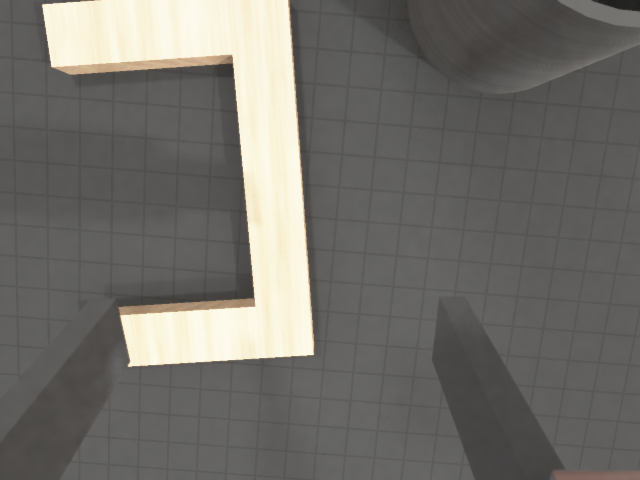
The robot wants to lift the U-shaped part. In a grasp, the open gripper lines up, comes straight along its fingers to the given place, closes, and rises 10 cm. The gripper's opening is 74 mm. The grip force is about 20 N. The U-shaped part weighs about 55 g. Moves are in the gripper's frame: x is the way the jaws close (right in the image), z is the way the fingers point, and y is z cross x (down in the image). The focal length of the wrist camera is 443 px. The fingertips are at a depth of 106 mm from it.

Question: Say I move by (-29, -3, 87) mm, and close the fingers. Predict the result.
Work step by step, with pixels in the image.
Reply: Open fingertips: (138, 200) and (316, 199)
Their height above the table: 11 mm
Way in: clear.
The fingers overlap it by 5 mm from their tips.
Width at the pads: 23 mm
Once gripped, the pads press on it head-on.
Weight: about 55 g
Center of mass: (219, 187)
The pads can hold that.
Answer: It's held firmly, and lifts cleanly.
